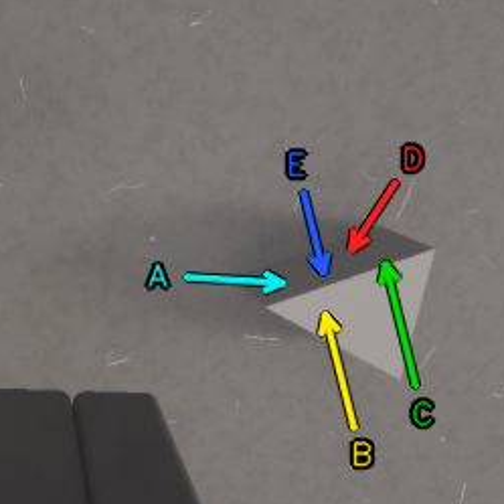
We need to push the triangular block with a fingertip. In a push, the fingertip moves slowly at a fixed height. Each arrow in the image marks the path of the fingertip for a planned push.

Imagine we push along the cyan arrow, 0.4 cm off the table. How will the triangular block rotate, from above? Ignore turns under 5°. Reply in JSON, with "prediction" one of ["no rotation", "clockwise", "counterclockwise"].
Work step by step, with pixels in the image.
The push goes from [186, 277] to [282, 283].
In the image, it goes mostly right.
The center of mass is at [342, 296]. Projected to the push's height, it's at [326, 285].
The push's line passes through the center of mass.
Pushing right, through the center of mass, slides it with almost no turn.
Answer: {"prediction": "no rotation"}
